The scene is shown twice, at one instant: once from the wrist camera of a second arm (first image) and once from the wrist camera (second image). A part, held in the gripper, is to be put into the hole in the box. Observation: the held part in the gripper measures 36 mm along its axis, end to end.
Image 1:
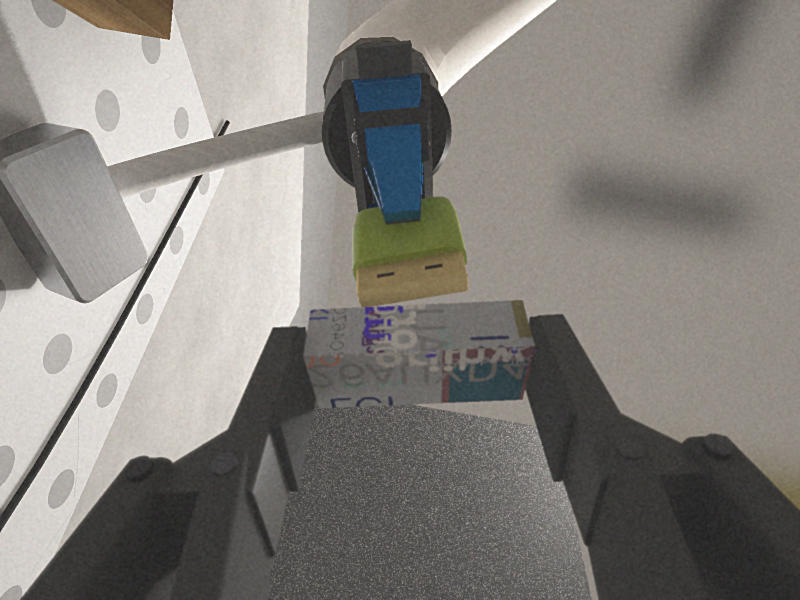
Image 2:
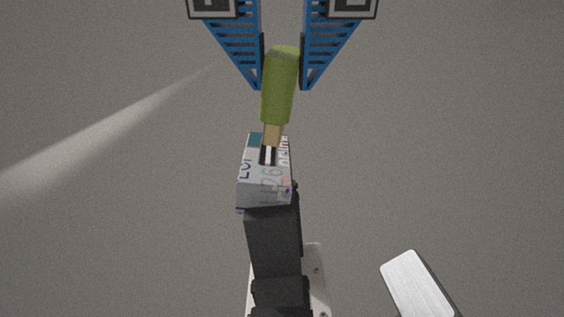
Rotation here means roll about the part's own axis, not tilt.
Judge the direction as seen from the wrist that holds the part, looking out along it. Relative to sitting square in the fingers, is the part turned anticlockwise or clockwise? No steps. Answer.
Clockwise

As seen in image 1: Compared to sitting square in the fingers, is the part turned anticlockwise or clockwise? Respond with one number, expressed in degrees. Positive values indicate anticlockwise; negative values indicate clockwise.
+6

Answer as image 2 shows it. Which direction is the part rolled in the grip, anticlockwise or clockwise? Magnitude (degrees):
6 degrees clockwise
